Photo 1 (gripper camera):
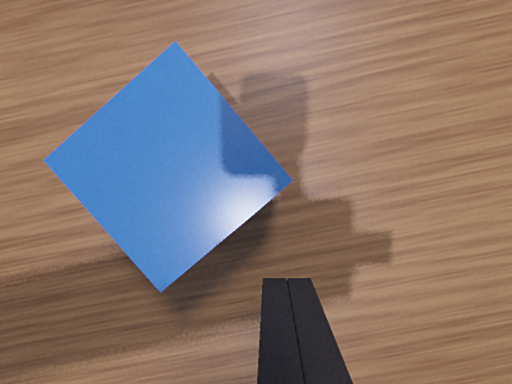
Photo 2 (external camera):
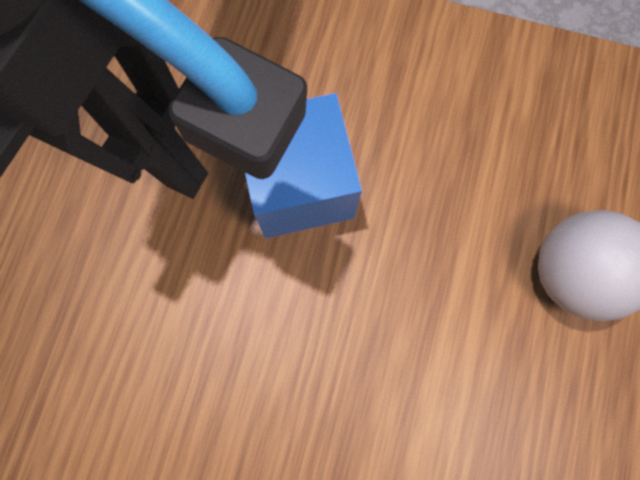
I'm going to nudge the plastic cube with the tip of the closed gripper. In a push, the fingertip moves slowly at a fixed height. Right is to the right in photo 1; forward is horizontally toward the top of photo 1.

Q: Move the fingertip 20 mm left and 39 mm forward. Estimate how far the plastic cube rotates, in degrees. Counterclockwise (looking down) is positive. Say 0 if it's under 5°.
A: 14

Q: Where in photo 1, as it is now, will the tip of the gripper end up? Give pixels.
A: [234, 198]

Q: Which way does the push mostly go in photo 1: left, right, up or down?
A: up

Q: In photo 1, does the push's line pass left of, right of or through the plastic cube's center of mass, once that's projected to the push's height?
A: Right of it
